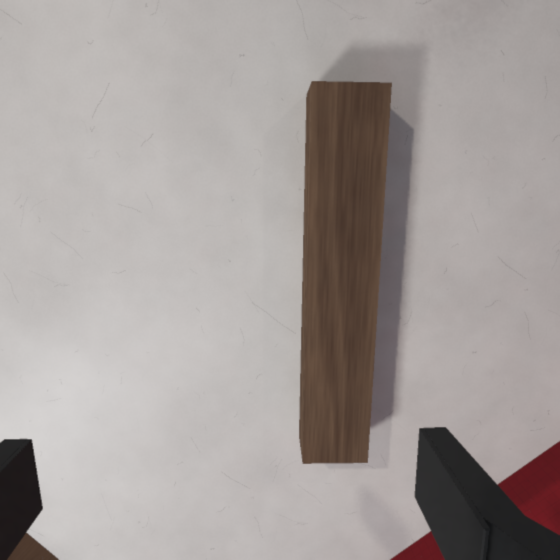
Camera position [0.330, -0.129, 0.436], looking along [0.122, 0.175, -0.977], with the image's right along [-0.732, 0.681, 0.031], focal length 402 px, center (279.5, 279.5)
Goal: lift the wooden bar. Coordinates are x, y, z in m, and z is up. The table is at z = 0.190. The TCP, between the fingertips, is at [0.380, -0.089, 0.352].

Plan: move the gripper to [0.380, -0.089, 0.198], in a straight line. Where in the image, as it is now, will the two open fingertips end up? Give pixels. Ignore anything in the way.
[179, 300] and [325, 298]

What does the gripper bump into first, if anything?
The wooden bar

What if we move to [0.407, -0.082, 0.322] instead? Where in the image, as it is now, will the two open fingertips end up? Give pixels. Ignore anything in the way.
[55, 474] and [332, 465]

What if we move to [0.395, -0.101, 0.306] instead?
[57, 387] and [314, 381]

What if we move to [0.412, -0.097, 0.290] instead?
[57, 401] and [284, 395]

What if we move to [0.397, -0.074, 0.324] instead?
[90, 475] and [372, 466]

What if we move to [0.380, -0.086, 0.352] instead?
[47, 481] and [423, 470]

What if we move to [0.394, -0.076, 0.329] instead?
[86, 477] and [380, 468]
